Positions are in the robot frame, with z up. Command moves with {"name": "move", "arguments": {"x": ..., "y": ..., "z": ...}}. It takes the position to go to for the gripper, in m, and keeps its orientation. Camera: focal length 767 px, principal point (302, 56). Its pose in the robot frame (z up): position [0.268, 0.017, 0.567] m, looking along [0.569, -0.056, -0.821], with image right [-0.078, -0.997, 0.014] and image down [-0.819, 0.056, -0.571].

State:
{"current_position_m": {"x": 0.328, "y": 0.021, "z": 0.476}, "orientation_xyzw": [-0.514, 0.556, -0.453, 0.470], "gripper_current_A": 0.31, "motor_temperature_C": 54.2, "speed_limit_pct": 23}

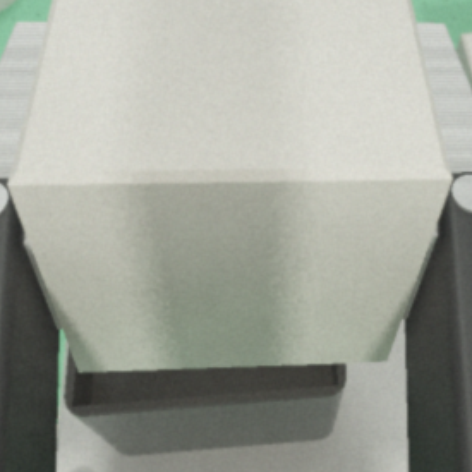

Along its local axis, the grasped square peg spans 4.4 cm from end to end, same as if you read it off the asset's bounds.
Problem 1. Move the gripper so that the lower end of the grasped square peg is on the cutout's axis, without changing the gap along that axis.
{"name": "move", "arguments": {"x": 0.329, "y": 0.027, "z": 0.476}}
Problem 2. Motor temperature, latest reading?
54.2 C
